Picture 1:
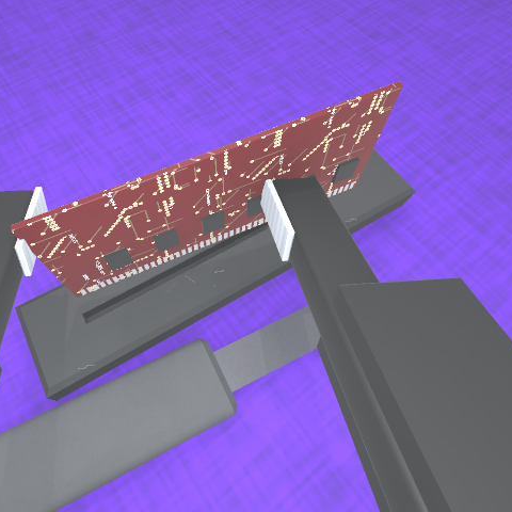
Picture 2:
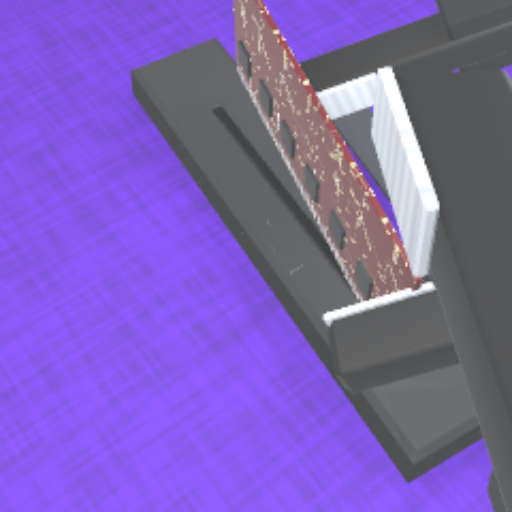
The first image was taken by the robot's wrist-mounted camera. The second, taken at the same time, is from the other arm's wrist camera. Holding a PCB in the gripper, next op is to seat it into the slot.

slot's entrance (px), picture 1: (219, 247)
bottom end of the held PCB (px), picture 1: (221, 238)
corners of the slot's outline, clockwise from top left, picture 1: (85, 312), (327, 186), (333, 193), (89, 321)
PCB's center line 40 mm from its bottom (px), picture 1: (217, 159)
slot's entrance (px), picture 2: (306, 223)
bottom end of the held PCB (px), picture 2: (310, 203)
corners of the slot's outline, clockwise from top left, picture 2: (212, 111), (222, 106), (420, 361), (409, 367)
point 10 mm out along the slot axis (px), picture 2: (308, 199)
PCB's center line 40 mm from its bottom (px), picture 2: (315, 108)
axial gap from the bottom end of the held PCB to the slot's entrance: 8.8 mm
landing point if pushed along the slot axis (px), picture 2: (308, 224)
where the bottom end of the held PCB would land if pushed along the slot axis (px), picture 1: (218, 249)

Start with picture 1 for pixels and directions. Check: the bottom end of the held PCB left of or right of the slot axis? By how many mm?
left, 0.1 mm

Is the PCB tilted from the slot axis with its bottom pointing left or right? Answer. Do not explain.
right

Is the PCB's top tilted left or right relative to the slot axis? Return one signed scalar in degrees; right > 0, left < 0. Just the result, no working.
-6

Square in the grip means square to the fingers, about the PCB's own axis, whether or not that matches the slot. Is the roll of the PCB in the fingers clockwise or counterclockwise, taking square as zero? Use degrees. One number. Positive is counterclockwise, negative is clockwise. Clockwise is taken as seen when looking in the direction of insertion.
17

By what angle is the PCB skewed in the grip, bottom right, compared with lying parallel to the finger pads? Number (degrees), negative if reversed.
8

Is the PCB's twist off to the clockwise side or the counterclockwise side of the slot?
clockwise

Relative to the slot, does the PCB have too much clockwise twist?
Yes.

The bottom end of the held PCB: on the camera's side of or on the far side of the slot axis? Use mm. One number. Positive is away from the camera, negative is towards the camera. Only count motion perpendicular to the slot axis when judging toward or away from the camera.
-0.6

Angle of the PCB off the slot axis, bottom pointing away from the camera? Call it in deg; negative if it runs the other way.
0

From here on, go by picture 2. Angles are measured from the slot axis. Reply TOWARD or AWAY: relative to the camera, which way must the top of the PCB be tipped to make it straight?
AWAY
